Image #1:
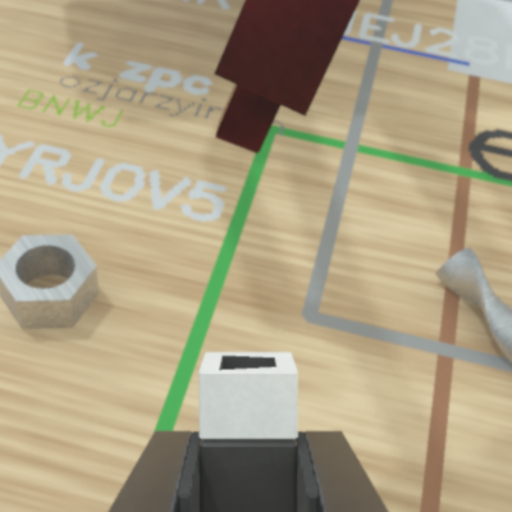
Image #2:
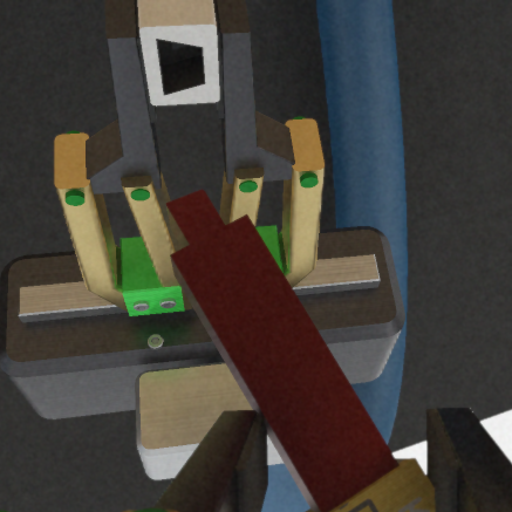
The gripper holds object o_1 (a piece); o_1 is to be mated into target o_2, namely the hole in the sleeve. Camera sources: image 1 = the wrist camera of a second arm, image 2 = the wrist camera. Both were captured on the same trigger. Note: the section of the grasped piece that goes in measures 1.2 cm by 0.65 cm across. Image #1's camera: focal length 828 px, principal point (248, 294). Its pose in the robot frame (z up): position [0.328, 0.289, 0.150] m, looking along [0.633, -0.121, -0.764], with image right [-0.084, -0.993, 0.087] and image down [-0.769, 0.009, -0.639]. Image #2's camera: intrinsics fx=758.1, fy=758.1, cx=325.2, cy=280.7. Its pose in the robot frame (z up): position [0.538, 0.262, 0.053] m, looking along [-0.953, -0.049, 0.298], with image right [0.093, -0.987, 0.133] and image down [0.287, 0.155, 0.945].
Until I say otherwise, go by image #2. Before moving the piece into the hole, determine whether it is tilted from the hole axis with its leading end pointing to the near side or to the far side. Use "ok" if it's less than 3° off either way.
Near side
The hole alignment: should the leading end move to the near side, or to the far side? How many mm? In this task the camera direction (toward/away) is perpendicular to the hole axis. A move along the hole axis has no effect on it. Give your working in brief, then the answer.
Image #2: leading end at (185, 205), hole at (182, 67)
Image #1: leading end at (237, 139), hole at (248, 362)
Let g be the gap along the axis, d the offset away from image #2's camera, and s the offset to the right in image #2
s ≈ -1.5 mm
In image #2 it looks 21.1 mm out along the axis: 0.7 g + 0.71 d + 0.01 s = 21.1
In image #1 it looks 31.1 mm out along the axis: 0.99 g - 0.16 d = 31.1
Solving: g = 31.2 mm, d = -1.1 mm
=> 1.1 mm to the far side
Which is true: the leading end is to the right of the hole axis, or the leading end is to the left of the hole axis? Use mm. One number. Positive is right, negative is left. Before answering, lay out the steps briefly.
Leading end at (185, 205), hole at (182, 67)
Gap along the axis ≈ 31.3 mm
Pushed straight in, it lands at (172, 62)
Its miss has a component of 8.8 px left
Scale that way ≈ 5.67 px/mm
Offset = 8.8 / 5.67 = 1.6 mm
=> -1.6
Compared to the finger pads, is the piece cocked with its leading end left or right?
Left
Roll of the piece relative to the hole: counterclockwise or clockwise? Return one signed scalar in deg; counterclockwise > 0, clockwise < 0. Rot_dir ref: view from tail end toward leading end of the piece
+3
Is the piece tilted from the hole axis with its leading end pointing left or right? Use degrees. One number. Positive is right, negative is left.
-24
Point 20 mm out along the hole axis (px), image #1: (248, 220)
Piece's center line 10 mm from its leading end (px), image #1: (267, 72)
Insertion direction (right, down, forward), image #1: [0.00, 1.00, 0.08]
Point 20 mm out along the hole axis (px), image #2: (190, 154)
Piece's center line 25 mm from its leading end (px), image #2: (265, 340)
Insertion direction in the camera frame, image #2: [-0.16, -0.86, 0.48]
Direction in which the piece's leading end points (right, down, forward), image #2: [-0.52, -0.85, 0.12]
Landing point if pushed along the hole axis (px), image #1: (237, 360)
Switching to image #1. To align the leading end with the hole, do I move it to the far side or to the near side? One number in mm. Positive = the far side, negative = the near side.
-1.3
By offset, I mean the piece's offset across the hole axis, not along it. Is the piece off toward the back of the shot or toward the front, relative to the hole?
Toward the back
